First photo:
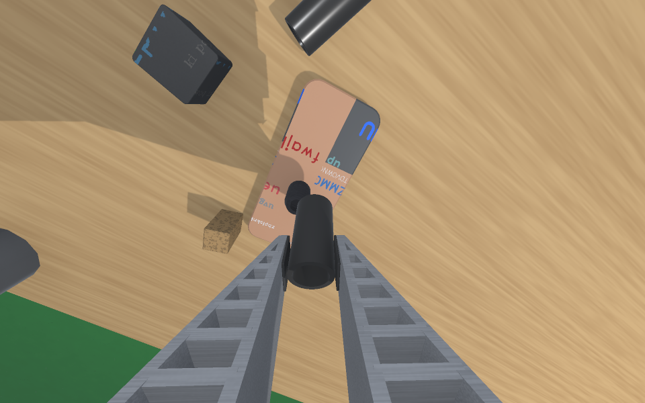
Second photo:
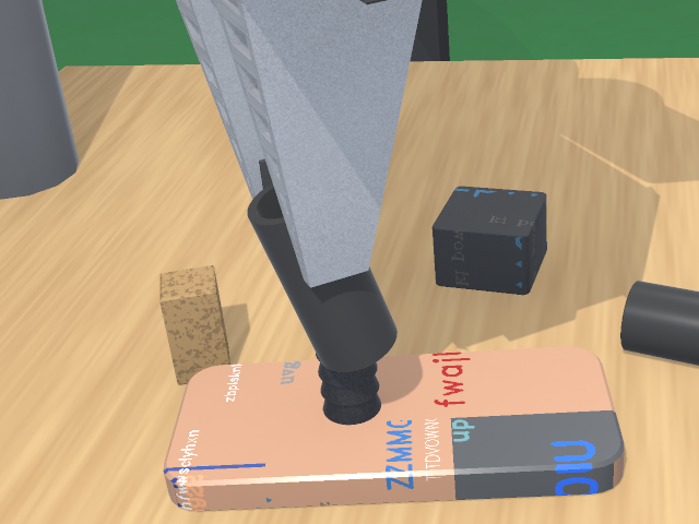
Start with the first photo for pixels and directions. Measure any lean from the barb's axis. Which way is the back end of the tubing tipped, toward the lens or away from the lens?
Away from the lens
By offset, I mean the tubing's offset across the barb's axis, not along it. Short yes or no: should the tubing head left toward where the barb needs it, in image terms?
Yes
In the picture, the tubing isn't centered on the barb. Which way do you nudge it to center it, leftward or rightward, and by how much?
Leftward, 11 mm
